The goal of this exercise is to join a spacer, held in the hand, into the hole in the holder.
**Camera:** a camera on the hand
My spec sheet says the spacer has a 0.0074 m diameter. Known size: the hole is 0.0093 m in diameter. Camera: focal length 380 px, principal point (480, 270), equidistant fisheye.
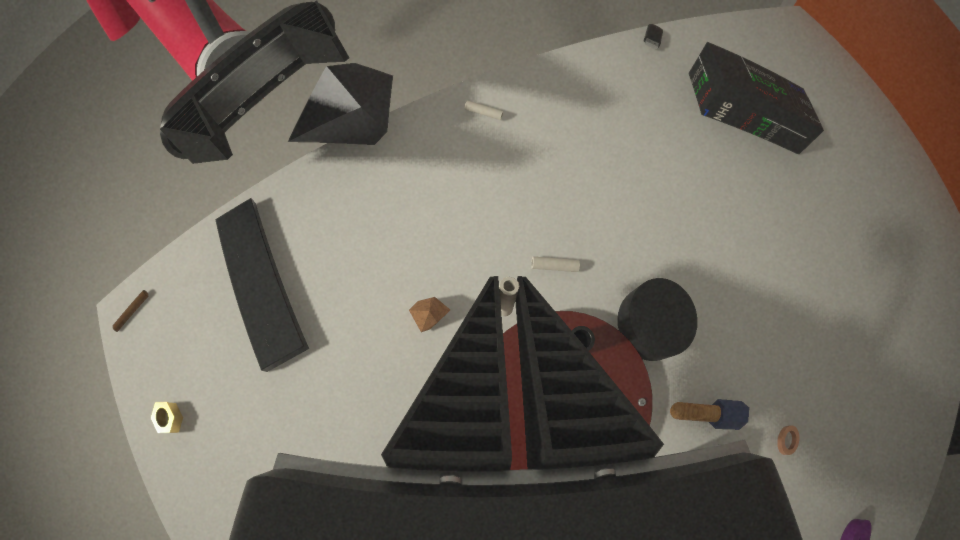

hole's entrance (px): (582, 339)
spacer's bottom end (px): (504, 308)
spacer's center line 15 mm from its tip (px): (506, 297)
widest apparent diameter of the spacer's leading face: 17 px
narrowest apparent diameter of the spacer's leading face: 16 px
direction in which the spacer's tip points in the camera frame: [0.00, 0.39, 0.92]
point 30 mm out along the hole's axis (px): (605, 325)
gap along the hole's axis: 12.2 mm
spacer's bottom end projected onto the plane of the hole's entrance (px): (501, 315)
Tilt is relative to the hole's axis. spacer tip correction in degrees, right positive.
-4
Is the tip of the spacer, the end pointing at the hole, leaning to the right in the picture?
Yes
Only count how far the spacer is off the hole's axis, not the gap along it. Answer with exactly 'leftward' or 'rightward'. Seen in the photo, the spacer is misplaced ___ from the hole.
leftward
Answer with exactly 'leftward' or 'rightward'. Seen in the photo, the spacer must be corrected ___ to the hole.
rightward
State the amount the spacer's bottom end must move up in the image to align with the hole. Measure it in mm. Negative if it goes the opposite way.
-11.7
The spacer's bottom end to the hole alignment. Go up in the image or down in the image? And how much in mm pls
11.7 mm down
